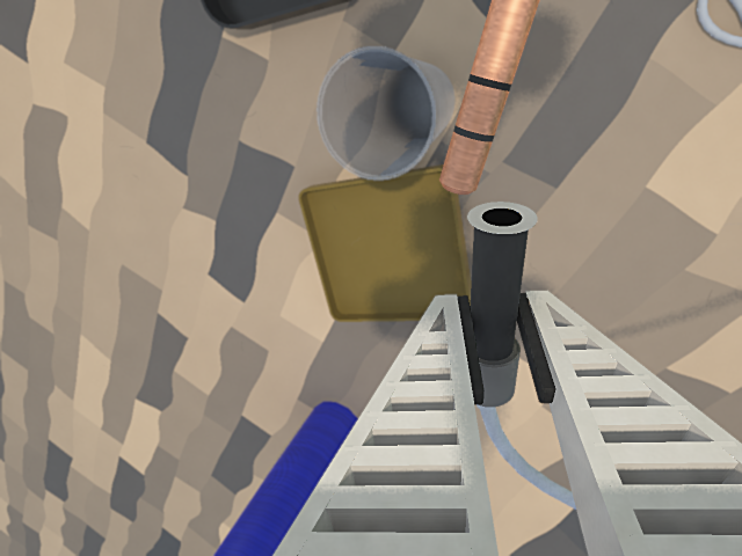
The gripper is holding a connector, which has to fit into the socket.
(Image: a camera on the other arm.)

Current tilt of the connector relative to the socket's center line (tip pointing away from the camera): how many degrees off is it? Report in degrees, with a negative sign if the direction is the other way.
-10
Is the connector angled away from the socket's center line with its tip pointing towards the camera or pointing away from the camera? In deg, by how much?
towards, 10°
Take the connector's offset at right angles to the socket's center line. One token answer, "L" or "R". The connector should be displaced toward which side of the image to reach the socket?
R
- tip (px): (456, 189)
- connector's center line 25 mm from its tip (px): (508, 22)
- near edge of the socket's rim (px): (502, 226)
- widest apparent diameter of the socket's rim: 40 px
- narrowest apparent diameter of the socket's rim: 18 px
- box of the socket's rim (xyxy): [481, 208, 522, 226]
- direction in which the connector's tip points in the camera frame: [-0.21, 0.86, 0.47]
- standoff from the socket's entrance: 6 mm
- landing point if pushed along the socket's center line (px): (455, 223)
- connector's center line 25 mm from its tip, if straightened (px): (459, 19)
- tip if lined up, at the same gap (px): (504, 183)
